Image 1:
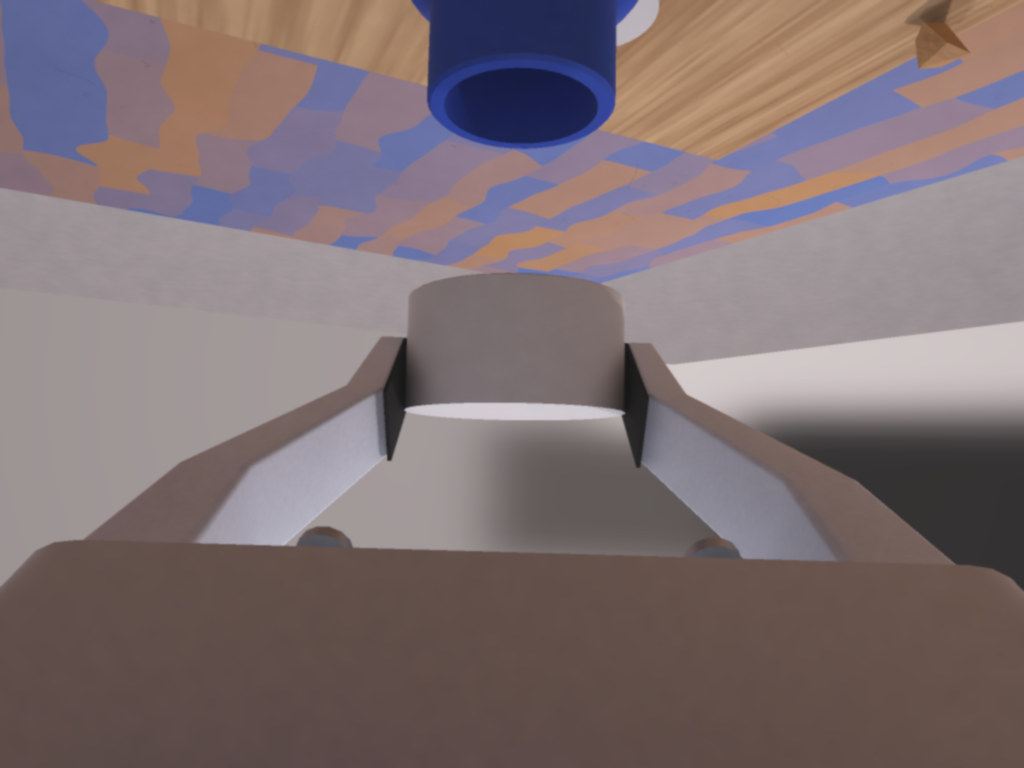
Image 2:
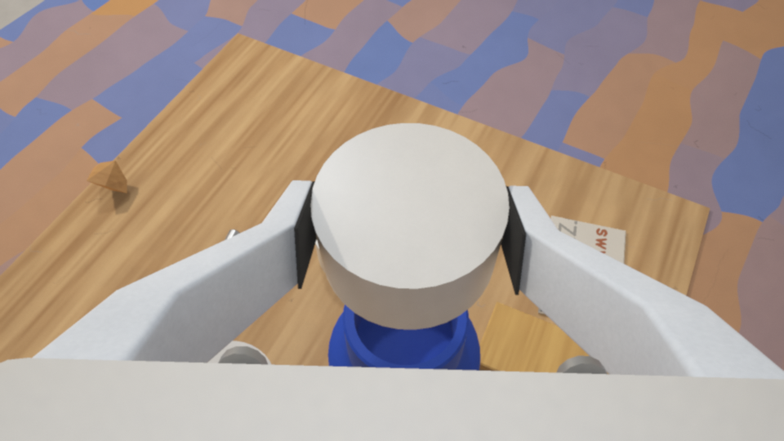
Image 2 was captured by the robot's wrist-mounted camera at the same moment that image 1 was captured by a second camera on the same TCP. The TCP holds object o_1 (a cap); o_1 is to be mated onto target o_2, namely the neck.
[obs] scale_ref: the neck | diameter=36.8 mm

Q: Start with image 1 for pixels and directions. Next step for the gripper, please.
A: It's lined up and straight, so guide it straight on.
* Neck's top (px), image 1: (520, 109)
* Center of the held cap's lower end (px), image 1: (515, 302)
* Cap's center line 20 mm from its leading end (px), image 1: (514, 406)
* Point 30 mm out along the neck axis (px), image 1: (517, 259)
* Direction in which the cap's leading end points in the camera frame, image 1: [0.02, -0.99, 0.12]
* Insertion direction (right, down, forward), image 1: [0.03, -1.00, 0.09]
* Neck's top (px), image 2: (405, 314)
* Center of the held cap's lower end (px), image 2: (408, 248)
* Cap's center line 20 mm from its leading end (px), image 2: (409, 202)
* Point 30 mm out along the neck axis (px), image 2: (407, 265)
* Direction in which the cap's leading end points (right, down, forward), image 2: [0.01, 0.52, 0.85]
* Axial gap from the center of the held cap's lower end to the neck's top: 38.3 mm
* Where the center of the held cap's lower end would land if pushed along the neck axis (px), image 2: (405, 315)
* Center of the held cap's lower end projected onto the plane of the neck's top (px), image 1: (520, 109)
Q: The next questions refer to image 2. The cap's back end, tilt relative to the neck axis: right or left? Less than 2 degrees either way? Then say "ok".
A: ok
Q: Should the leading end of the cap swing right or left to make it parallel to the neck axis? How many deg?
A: Left, 0.6 degrees
